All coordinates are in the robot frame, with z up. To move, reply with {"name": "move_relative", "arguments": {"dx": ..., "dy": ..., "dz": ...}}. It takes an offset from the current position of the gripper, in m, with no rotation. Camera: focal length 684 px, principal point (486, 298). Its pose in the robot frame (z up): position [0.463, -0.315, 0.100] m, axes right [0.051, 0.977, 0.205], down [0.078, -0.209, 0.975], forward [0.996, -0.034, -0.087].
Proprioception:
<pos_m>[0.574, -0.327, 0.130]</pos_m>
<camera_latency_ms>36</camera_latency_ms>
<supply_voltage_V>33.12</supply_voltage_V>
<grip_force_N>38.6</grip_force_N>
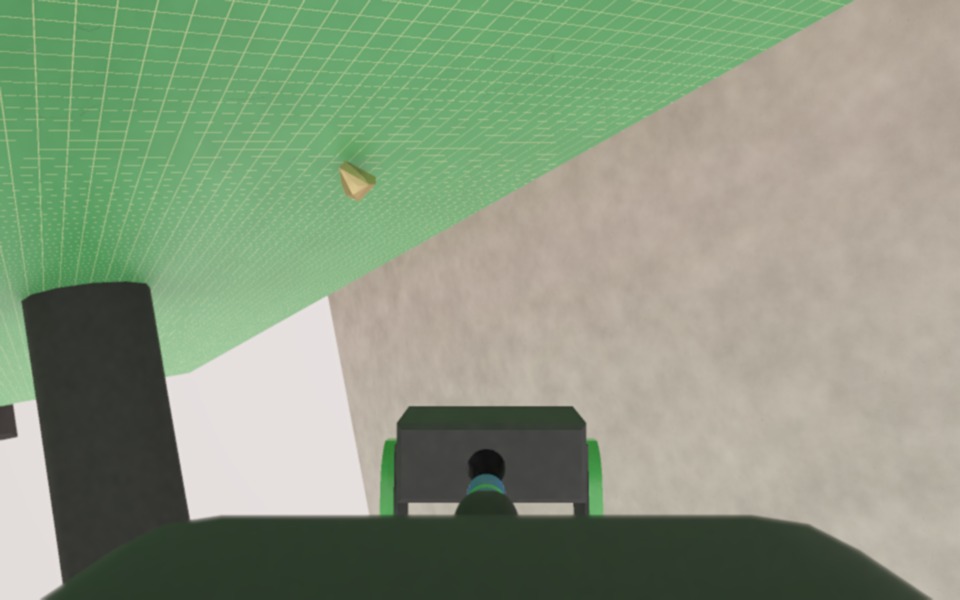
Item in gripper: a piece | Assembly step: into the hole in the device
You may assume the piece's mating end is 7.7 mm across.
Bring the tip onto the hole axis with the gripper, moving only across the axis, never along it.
{"name": "move_relative", "arguments": {"dx": 0.000, "dy": 0.000, "dz": 0.000}}
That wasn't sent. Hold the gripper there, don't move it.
{"name": "move_relative", "arguments": {"dx": 0.000, "dy": 0.000, "dz": 0.000}}
